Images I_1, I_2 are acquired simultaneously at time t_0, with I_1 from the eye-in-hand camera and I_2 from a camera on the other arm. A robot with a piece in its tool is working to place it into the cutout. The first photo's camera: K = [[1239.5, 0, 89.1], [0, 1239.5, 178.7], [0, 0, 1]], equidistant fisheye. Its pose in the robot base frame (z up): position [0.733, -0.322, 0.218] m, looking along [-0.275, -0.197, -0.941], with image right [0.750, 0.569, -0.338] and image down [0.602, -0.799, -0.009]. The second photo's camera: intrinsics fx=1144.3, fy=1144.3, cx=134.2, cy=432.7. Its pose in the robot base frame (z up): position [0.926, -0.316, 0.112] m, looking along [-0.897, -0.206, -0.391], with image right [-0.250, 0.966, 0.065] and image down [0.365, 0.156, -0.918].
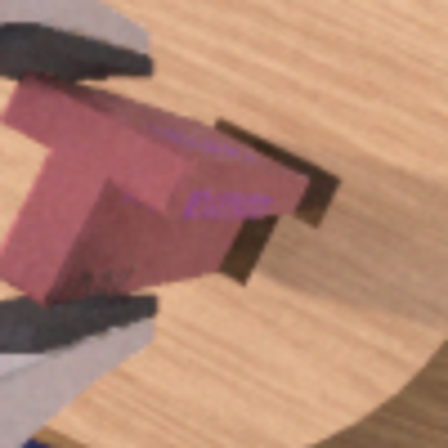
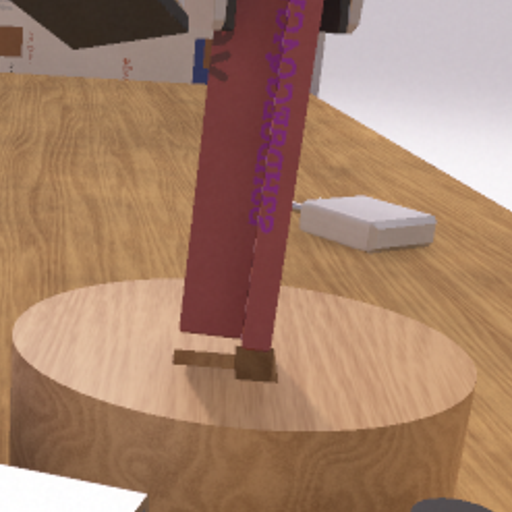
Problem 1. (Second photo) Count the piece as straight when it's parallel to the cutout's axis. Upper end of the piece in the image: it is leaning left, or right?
right
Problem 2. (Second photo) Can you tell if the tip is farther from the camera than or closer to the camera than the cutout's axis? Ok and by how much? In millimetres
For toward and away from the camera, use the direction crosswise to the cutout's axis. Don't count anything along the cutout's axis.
2.3 mm farther
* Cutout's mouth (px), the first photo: [248, 209]
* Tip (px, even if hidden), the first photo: [225, 206]
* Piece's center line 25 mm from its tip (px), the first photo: [186, 205]
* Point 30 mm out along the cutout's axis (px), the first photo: [198, 213]
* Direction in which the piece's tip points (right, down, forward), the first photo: [0.31, 0.03, 0.95]
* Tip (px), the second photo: [224, 333]
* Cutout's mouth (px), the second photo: [224, 360]
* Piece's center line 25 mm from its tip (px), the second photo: [240, 214]
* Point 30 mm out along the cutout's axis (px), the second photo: [239, 217]
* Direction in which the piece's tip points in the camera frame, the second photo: [-0.09, 0.91, 0.41]
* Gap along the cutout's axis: 5.3 mm
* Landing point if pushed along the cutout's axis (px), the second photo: [222, 357]
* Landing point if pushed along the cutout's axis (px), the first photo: [233, 206]
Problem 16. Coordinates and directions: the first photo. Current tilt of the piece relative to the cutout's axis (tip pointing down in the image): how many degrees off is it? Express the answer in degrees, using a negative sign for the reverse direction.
1
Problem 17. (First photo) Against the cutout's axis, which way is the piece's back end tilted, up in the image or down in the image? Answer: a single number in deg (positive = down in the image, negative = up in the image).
-1
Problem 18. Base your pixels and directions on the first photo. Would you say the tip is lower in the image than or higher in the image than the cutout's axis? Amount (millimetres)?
0.6 mm higher
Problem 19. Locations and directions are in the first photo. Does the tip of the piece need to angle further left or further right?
Further right
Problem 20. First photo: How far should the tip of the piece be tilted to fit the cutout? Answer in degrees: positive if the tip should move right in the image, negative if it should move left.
+2°
